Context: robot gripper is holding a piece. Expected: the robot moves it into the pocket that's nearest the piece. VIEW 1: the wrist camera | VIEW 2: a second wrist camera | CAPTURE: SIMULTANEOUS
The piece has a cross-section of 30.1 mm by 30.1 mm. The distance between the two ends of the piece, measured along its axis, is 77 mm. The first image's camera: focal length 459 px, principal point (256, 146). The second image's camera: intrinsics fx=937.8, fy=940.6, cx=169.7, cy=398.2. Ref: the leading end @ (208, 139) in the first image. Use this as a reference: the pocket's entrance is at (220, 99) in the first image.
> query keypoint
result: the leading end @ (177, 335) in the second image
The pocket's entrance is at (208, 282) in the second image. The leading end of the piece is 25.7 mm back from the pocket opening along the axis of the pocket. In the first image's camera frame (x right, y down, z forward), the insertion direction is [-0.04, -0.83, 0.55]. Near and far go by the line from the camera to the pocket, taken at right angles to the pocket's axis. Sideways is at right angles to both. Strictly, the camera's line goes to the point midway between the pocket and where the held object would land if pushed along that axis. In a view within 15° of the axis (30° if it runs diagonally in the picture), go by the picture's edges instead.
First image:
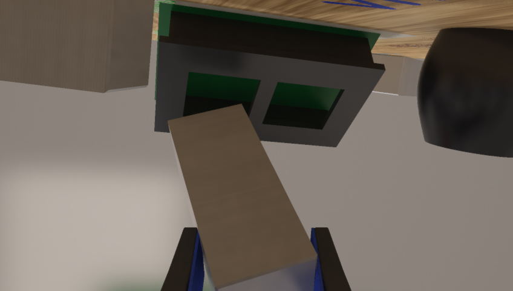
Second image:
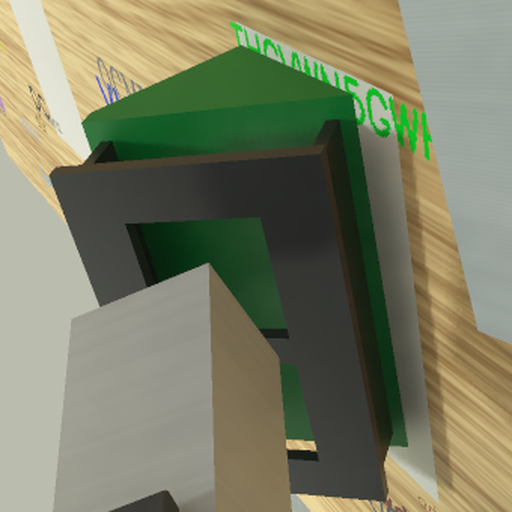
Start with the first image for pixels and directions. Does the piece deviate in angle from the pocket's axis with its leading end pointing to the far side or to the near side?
far side

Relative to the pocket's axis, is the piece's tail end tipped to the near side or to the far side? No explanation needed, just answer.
near side

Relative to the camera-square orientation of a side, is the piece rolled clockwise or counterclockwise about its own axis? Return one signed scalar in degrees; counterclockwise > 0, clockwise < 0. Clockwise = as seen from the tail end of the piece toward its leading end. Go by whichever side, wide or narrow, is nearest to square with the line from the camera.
-9

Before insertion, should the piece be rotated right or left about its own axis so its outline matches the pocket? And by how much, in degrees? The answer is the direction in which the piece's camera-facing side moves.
right, 12°

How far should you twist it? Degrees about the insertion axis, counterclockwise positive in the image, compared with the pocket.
-12

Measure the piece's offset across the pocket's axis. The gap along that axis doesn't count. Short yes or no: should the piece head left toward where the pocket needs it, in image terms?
No

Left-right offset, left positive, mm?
4.7 mm

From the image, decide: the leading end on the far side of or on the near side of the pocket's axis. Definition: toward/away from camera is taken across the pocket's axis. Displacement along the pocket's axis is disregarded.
near side

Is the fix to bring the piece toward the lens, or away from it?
Away from the lens, 4.6 mm.
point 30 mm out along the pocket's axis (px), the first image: (220, 154)
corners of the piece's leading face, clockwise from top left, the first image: (169, 120), (239, 104), (243, 156), (180, 172)
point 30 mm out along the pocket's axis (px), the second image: (159, 369)
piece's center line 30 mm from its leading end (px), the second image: (177, 461)
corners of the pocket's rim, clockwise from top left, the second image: (124, 223), (260, 217), (289, 338), (164, 337)
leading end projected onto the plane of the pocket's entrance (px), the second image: (219, 261)
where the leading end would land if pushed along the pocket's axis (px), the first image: (209, 92)
